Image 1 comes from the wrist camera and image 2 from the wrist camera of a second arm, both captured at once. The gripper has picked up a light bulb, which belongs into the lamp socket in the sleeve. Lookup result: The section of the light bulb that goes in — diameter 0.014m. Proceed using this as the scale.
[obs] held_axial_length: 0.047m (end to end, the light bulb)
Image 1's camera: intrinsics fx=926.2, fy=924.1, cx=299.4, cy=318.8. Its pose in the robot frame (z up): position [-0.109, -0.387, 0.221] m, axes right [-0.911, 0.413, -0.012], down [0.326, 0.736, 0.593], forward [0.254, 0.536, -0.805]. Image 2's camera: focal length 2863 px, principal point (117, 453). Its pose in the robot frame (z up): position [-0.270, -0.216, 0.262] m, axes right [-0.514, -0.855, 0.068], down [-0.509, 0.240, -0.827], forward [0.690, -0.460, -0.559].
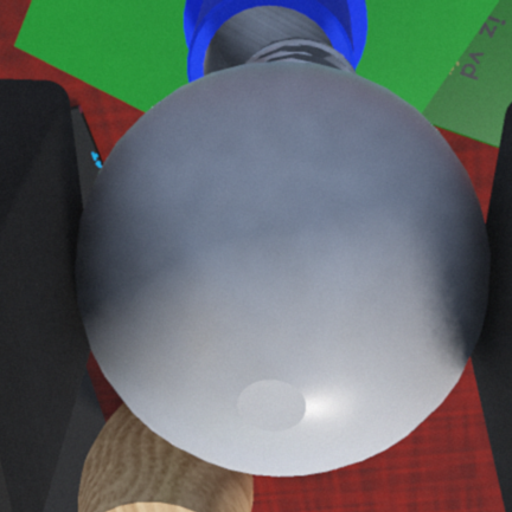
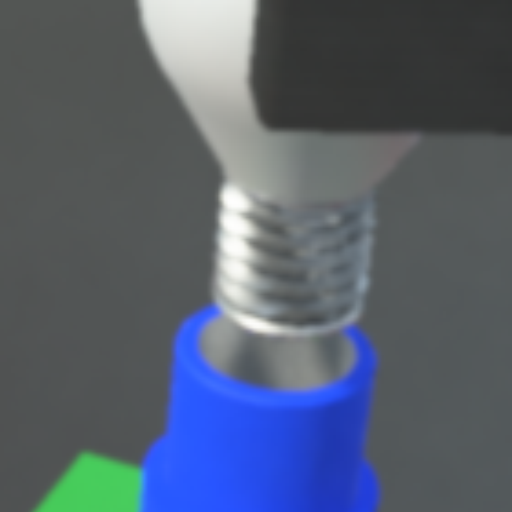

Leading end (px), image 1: (298, 99)
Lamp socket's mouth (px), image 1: (271, 73)
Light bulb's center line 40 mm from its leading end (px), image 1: (278, 334)
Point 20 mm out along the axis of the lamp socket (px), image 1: (263, 155)
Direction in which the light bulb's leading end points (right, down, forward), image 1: [0.03, -0.60, 0.80]
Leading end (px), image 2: (287, 303)
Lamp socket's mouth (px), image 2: (276, 348)
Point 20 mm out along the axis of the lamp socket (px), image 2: (299, 157)
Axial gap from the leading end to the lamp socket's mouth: 6.7 mm
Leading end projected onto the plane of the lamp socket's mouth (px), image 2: (280, 366)
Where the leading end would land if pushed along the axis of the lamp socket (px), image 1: (299, 75)

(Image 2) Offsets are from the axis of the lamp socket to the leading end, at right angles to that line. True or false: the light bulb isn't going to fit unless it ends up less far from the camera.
False

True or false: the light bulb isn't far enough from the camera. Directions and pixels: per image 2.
True

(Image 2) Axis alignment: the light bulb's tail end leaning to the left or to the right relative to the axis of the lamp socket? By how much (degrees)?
Left, 1°

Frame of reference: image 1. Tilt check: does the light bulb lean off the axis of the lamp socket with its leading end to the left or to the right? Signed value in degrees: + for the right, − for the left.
1
